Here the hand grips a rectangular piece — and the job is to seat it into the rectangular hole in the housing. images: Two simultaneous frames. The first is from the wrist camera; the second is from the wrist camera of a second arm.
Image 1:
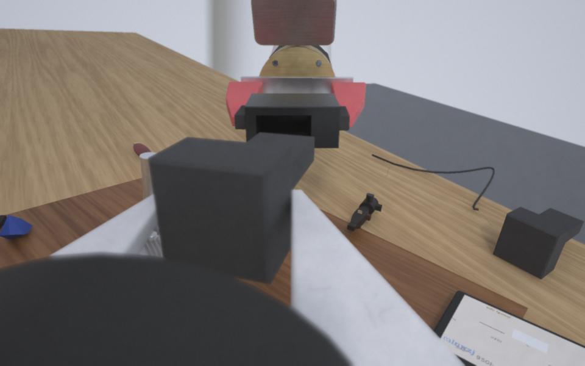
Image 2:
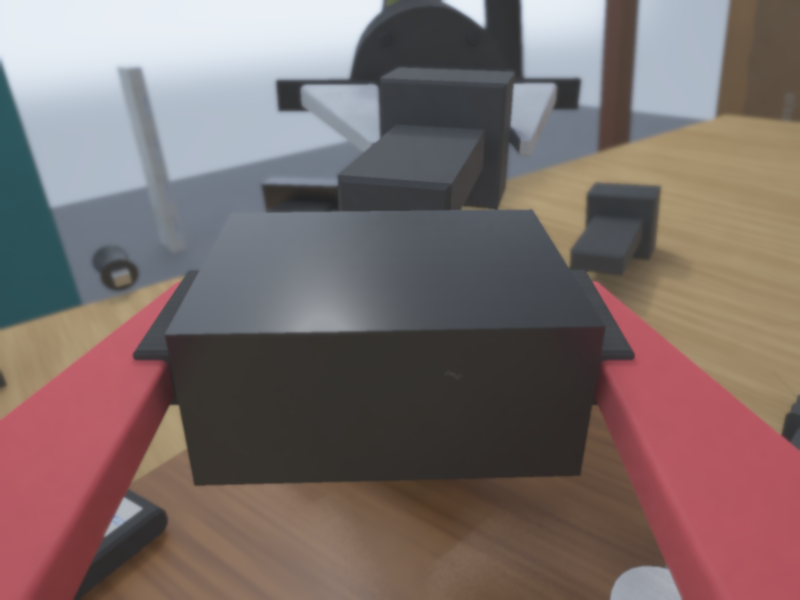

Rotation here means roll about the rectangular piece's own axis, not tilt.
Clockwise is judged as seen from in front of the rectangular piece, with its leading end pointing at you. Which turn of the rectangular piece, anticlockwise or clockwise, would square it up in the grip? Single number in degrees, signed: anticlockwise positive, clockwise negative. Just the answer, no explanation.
0
